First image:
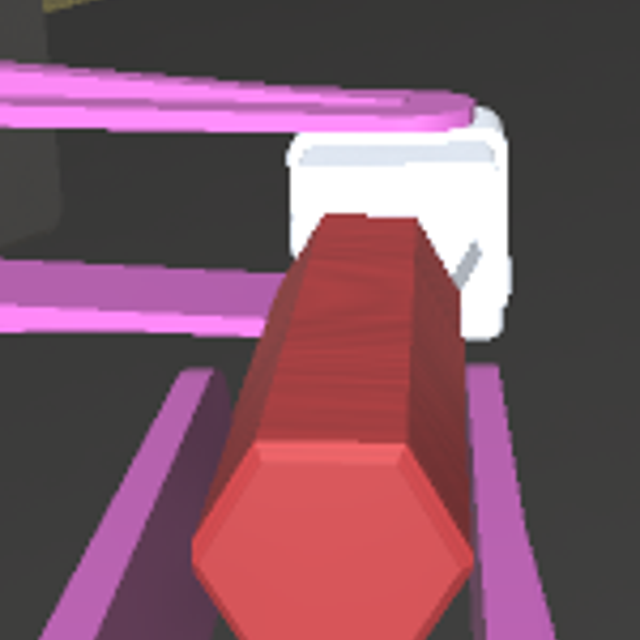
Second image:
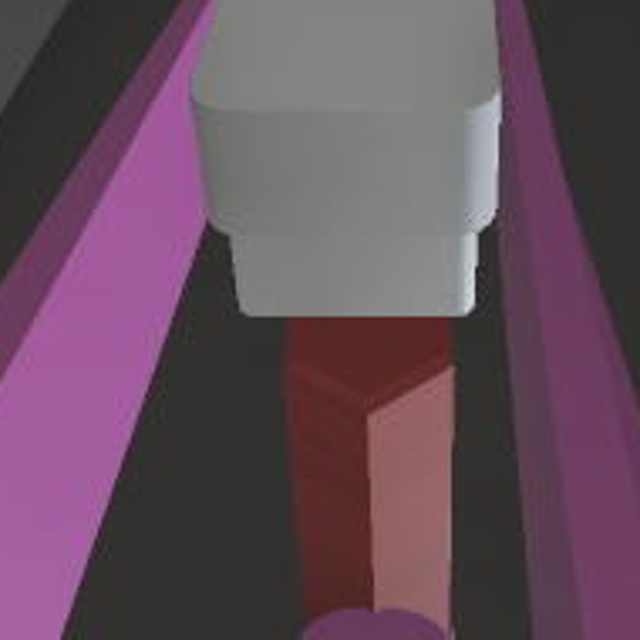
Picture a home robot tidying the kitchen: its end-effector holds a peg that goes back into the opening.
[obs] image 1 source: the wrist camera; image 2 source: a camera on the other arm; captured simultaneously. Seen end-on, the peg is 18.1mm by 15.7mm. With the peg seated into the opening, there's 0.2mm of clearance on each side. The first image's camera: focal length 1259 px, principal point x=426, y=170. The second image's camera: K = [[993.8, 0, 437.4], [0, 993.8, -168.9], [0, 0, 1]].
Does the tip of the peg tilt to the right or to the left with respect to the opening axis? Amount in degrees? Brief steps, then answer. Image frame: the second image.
Tip at x=369, y=317
50 mm back along its center line: x=378, y=605
If it were straight, that would be at x=382, y=603
The difference has a component of 3.7 px to the left
At about 8.54 px/mm, that's 3.7 / 8.54 = 0.4 mm
Its back end leans asin(0.4 / 50) = 0° that way
So: 0°

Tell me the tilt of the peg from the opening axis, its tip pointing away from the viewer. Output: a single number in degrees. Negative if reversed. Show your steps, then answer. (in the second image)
Tip at x=369, y=317
50 mm back along its center line: x=378, y=605
If it were straight, that would be at x=382, y=603
The difference has a component of 0.9 px toward the viewer
At about 9.66 px/mm, that's 0.9 / 9.66 = 0.1 mm
Its back end leans asin(0.1 / 50) = 0° that way
So: 0

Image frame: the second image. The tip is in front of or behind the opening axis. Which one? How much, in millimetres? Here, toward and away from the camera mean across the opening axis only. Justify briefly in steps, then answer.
The second image: tip at x=369, y=317, opening at x=364, y=212
The first image: tip at x=369, y=287, opening at x=397, y=255
Let g be the gap along the axis, d the offset away from the second image's camera, and s the offset to the right in the second image
s ≈ 0.0 mm
In the second image it looks 9.4 mm out along the axis: 0.68 g - 0.74 d = 9.4
In the first image it looks -2.5 mm across the axis (right is positive): 1.0 d = -2.5
Solving: g = 11.1 mm, d = -2.5 mm
So: in front, 2.5 mm

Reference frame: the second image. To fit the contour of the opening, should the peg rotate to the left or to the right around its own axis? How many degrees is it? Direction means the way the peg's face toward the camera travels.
left, 2°
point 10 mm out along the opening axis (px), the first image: x=395, y=286
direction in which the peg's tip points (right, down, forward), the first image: [0.00, -0.25, 0.97]
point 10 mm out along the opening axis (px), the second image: x=368, y=287
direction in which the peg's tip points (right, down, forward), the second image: [0.01, -0.90, -0.45]
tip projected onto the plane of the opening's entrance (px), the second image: x=365, y=234
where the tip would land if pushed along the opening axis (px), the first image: x=374, y=253

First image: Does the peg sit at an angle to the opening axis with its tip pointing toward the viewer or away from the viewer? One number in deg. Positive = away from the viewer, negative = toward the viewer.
-1

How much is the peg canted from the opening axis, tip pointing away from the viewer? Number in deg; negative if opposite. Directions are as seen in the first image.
-1
